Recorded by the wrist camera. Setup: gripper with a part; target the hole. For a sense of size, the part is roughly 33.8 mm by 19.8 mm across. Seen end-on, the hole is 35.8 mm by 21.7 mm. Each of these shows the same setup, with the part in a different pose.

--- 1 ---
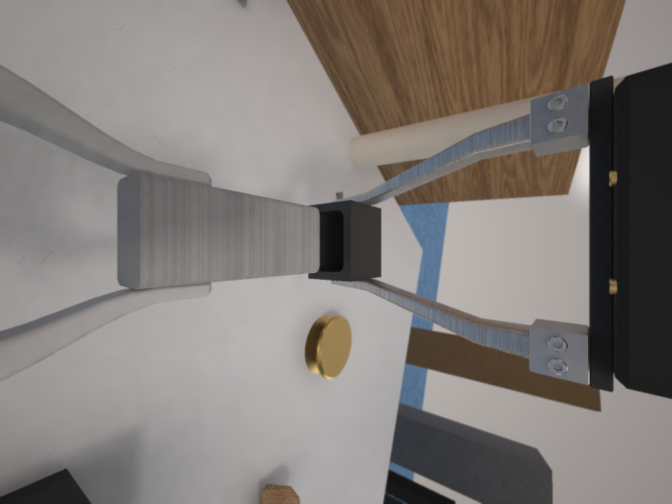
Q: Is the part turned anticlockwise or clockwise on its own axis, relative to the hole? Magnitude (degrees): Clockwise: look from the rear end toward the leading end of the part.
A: 0 degrees

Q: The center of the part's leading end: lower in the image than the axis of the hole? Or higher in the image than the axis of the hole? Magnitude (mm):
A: 0.0 mm

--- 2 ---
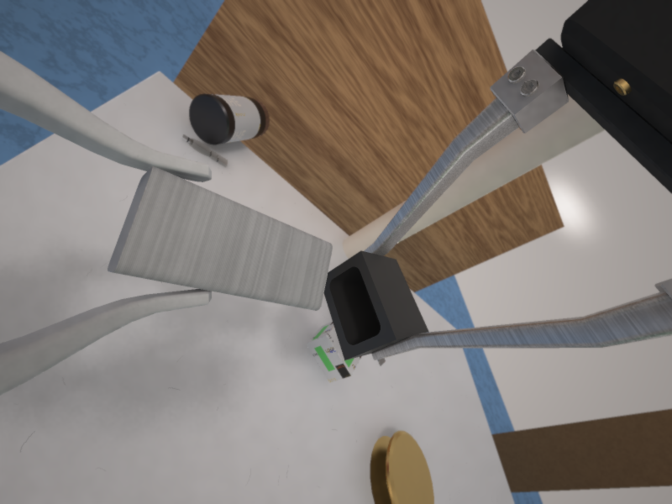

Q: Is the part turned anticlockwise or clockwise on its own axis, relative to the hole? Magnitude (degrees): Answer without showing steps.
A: Clockwise, 30 degrees

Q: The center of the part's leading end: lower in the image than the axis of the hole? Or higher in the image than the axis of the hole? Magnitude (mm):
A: Higher, 13.9 mm

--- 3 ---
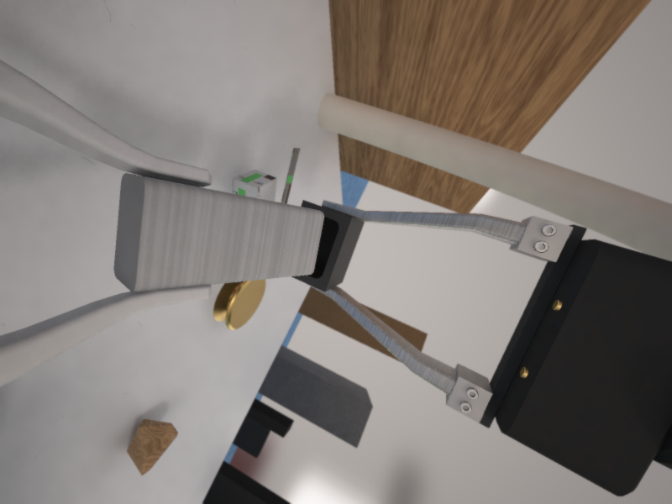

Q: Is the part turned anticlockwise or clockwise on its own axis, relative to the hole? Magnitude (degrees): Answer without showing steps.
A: Anticlockwise, 7 degrees

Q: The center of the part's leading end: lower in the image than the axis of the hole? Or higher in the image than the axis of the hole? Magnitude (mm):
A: Higher, 3.1 mm
